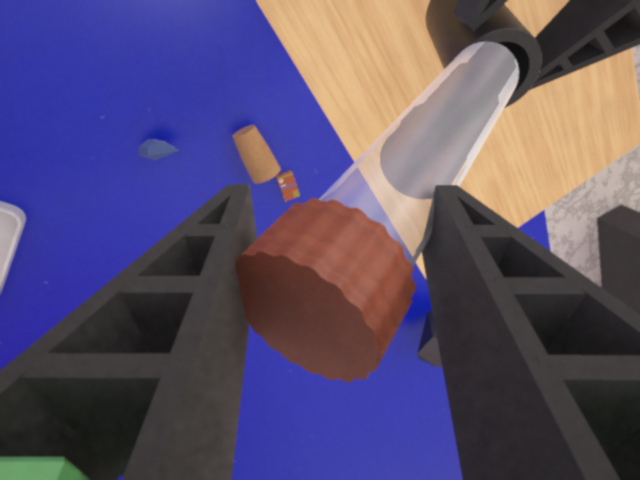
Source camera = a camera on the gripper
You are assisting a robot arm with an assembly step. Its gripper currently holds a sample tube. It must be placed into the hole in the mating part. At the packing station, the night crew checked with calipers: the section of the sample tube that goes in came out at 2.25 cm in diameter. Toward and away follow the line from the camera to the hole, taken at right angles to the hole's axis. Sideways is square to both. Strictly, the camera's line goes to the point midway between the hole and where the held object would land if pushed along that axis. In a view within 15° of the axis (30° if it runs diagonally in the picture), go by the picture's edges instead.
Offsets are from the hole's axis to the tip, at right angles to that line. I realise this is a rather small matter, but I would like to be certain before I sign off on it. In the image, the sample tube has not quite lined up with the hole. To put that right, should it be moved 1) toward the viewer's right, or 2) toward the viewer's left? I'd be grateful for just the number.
1

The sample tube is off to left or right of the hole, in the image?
Left

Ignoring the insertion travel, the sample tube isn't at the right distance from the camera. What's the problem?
It's too close to the camera.

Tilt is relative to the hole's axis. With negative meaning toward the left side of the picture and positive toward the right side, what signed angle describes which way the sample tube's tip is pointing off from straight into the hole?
+19°

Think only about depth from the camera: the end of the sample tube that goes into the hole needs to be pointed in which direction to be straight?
Toward the camera
